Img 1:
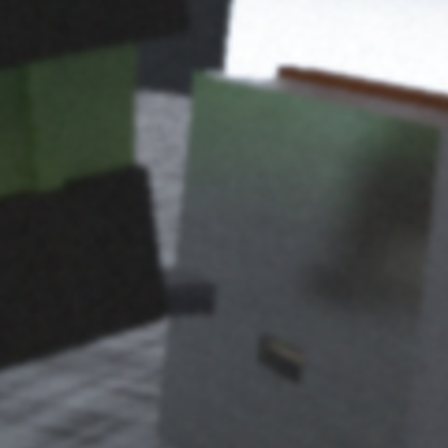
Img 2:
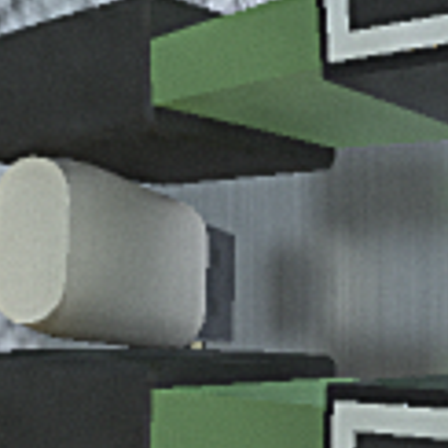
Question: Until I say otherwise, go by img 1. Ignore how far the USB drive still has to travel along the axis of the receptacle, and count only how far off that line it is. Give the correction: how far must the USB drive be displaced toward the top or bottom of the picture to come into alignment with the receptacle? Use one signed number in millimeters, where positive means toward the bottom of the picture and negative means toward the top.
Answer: +9.7 mm
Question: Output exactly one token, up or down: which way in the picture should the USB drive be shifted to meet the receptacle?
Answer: down
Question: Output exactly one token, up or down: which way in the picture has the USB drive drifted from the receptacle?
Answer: up
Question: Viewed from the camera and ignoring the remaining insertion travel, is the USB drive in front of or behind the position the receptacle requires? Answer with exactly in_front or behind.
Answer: behind
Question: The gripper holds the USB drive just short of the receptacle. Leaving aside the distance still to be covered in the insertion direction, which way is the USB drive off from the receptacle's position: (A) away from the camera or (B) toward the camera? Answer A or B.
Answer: A
